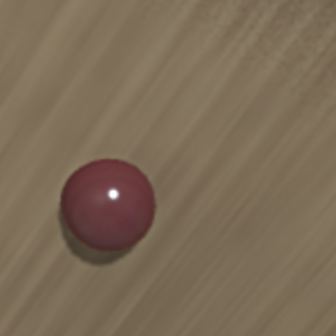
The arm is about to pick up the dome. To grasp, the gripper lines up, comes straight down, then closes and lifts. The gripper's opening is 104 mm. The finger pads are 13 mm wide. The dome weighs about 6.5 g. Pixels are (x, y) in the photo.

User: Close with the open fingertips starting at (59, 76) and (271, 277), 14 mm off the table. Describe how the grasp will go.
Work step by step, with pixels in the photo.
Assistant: Way in: clear.
Between the pads: nothing. They close 8 mm to the side of it.
Answer: The fingers miss it, and close on air.
